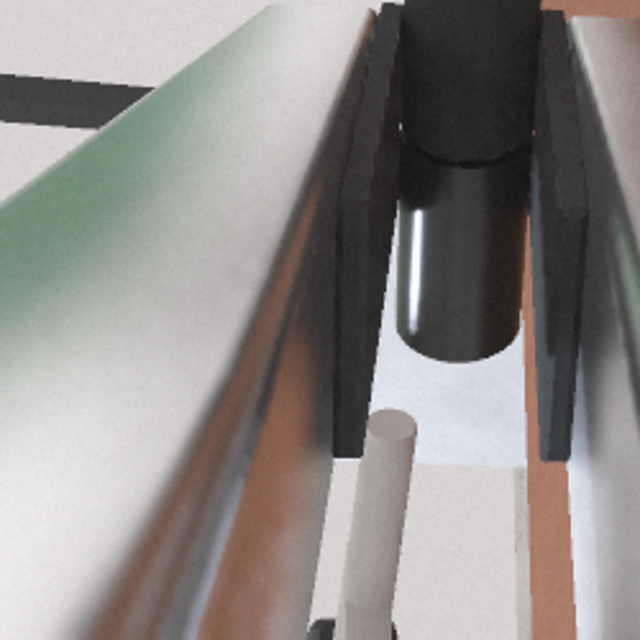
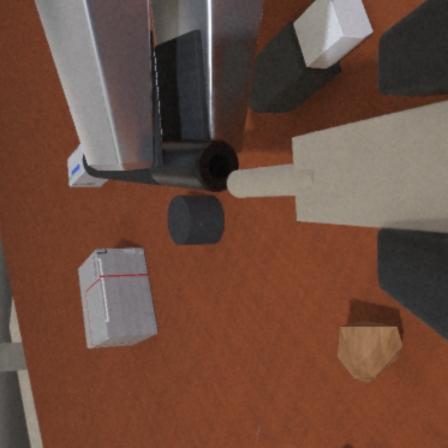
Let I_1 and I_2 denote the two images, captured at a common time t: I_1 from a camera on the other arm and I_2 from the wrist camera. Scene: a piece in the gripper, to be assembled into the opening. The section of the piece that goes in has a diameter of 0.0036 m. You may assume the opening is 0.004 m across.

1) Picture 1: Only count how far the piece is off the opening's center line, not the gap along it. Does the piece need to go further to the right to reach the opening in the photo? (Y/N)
Y
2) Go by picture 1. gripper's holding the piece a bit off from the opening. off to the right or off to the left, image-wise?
to the left
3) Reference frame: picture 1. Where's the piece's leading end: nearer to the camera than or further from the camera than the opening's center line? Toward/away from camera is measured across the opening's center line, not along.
further
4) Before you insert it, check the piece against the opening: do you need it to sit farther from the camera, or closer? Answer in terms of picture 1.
Closer
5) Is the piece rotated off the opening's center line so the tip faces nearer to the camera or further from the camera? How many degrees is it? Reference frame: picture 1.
further, 6 deg
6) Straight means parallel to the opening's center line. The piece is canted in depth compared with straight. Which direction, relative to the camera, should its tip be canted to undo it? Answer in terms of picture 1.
Toward the camera
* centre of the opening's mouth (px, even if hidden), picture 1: (458, 325)
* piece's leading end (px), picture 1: (391, 424)
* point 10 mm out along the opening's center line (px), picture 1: (451, 451)
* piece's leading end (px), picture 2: (238, 183)
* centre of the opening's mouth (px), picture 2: (219, 166)
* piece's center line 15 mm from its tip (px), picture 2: (319, 177)
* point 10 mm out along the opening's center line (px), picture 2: (265, 168)
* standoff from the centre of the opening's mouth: 9.4 mm
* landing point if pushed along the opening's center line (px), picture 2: (196, 179)
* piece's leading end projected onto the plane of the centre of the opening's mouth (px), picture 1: (394, 307)
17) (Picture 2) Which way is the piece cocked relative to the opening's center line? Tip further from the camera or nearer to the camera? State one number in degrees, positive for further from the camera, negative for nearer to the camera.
6
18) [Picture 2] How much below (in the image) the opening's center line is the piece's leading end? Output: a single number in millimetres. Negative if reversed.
2.3
